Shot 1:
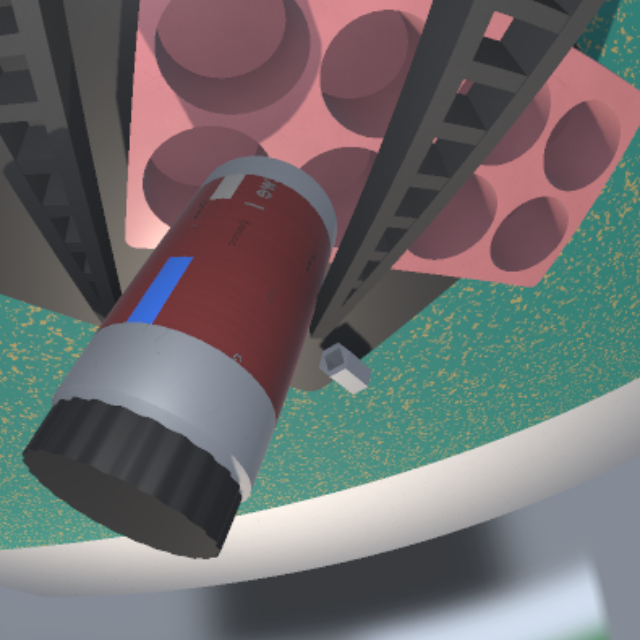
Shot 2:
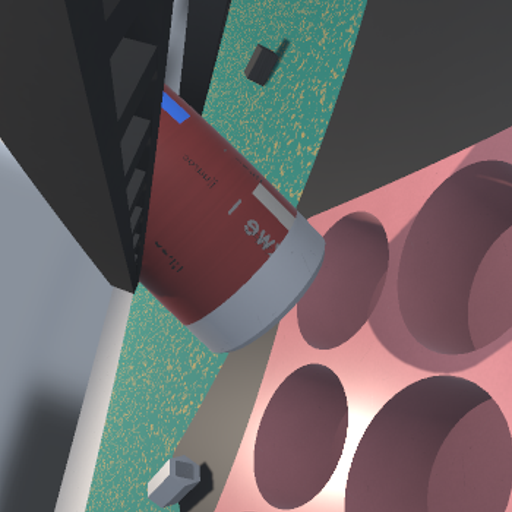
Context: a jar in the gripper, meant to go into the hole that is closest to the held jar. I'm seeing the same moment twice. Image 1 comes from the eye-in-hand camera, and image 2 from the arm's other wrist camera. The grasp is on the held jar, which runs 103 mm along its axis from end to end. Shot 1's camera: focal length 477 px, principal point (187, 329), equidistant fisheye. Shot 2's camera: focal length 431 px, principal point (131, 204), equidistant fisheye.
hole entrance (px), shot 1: (209, 184)
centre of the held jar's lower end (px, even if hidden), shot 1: (267, 216)
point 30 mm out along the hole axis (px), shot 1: (215, 234)
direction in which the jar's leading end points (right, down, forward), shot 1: [0.39, -0.71, 0.59]
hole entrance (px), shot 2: (338, 279)
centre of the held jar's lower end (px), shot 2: (270, 297)
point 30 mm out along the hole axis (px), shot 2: (266, 249)
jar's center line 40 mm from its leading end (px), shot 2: (173, 201)
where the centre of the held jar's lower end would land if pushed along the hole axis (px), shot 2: (342, 323)
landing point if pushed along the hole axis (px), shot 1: (254, 171)
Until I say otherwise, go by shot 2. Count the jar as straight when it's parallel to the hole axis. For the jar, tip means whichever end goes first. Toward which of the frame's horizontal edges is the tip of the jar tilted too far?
Toward the bottom edge
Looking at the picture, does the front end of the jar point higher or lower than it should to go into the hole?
lower
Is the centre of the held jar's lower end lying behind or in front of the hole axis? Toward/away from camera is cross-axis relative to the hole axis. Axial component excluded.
in front
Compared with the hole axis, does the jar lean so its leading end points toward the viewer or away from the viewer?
toward
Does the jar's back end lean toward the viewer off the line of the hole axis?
no
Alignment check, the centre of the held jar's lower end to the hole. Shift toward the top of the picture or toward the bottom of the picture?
up
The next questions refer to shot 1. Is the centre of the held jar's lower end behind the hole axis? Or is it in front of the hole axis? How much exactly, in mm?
in front, 2.1 mm
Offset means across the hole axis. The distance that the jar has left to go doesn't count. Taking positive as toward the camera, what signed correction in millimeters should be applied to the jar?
-2.1 mm
